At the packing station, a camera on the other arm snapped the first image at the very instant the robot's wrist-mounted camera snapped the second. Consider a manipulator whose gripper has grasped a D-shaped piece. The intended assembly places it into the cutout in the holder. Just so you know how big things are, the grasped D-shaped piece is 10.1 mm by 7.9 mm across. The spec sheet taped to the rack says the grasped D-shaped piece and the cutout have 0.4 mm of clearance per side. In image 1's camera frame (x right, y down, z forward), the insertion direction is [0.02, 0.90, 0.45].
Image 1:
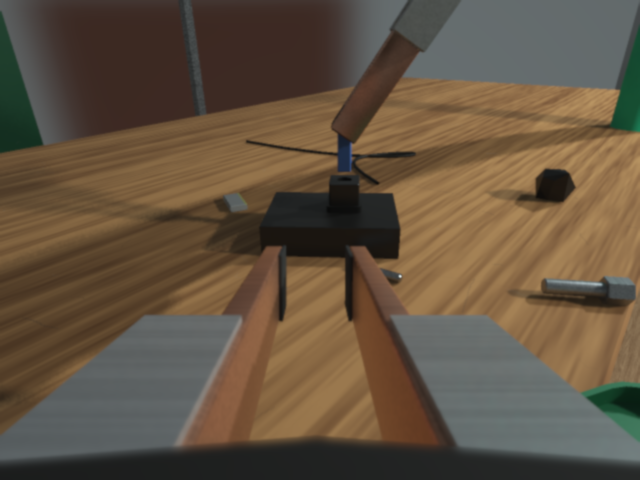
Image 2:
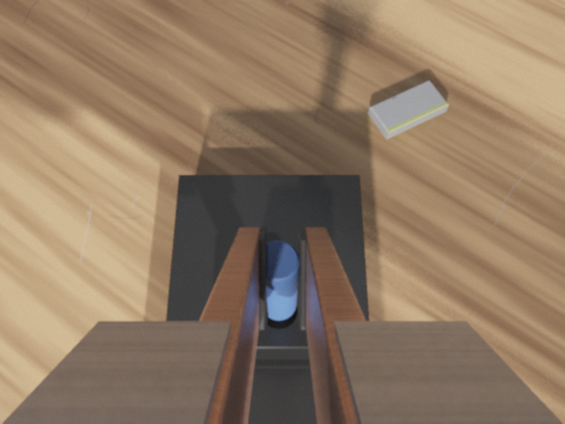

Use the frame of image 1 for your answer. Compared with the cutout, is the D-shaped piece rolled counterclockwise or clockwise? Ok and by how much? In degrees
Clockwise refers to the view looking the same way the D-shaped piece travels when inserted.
0°
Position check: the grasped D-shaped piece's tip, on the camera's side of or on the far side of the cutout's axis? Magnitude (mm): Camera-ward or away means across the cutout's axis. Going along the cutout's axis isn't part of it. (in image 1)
0.0 mm
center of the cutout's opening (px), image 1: (344, 179)
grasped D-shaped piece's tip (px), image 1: (344, 171)
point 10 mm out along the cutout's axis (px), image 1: (344, 166)
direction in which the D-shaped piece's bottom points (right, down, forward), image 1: [0.02, 0.89, 0.45]
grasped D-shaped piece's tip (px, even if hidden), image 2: (278, 303)
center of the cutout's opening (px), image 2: (278, 310)
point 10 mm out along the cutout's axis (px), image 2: (278, 300)
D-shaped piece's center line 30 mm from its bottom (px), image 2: (278, 268)
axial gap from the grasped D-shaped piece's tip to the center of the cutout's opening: 6.4 mm
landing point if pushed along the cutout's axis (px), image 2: (278, 309)
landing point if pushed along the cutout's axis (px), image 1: (344, 179)
